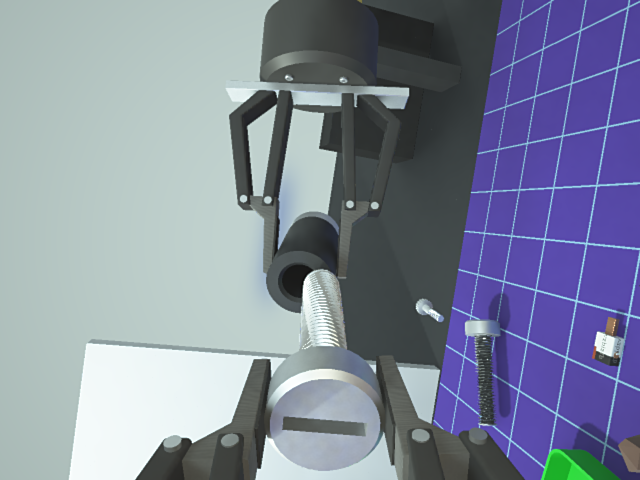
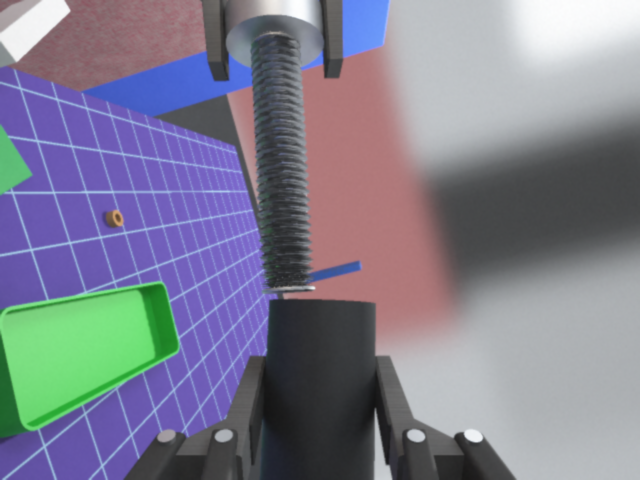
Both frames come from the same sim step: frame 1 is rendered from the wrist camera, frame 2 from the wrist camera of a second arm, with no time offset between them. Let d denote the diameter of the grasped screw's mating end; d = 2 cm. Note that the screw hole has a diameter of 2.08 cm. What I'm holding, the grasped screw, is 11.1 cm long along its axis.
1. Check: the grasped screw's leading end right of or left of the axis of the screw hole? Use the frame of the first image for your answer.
right
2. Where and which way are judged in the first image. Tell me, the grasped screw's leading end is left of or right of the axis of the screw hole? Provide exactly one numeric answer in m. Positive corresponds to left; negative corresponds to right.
-0.012
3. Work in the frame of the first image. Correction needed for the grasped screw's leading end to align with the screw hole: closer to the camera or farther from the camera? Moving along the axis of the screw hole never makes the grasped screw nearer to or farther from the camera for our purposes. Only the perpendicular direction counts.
farther
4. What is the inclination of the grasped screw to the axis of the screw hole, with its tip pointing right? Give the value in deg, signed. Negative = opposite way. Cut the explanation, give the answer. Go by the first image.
-5
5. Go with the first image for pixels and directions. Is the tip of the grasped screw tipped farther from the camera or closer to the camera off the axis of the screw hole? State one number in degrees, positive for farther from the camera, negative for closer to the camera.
3
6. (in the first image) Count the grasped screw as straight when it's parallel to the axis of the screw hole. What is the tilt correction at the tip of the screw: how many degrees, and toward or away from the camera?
3° toward the camera
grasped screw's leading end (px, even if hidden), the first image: (321, 285)
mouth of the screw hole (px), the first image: (299, 282)
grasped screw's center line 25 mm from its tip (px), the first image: (321, 305)
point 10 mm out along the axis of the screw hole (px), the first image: (297, 290)
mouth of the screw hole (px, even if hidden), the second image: (322, 302)
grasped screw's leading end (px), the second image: (288, 292)
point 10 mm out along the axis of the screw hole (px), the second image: (323, 274)
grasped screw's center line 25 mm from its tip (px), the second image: (284, 224)
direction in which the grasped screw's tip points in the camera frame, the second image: [0.06, 0.99, -0.14]
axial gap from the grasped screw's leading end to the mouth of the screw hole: 0.003 m
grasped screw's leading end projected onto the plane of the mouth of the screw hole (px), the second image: (287, 300)
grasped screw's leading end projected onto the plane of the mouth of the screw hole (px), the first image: (321, 283)
